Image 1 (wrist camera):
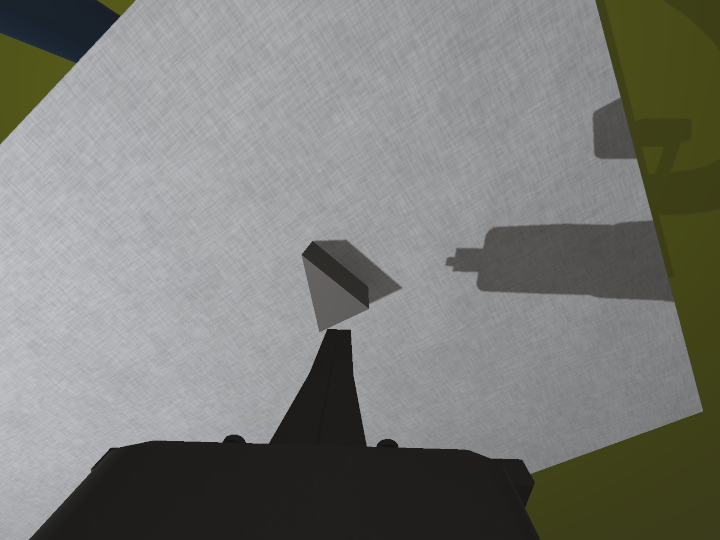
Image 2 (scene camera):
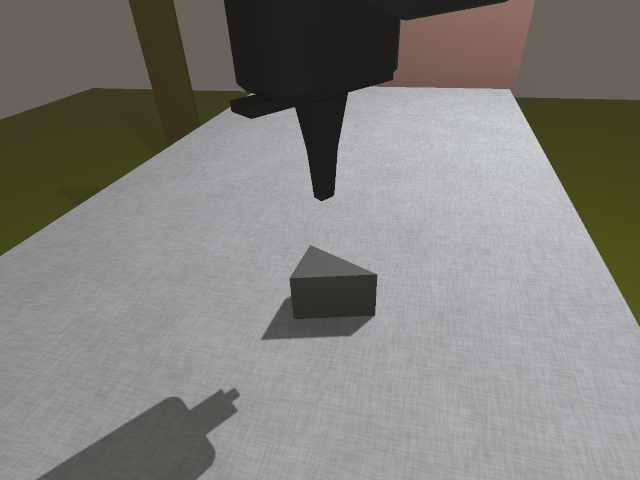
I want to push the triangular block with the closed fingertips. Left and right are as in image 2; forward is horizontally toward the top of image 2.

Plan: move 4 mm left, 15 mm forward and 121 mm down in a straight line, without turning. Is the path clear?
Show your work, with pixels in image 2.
Path of the gripper's tip: (324, 197) to (324, 315)
Height above the table: 117 mm to -5 mm
After 75 mm, a finger hits the triangular block at (322, 274).
Answer: No.
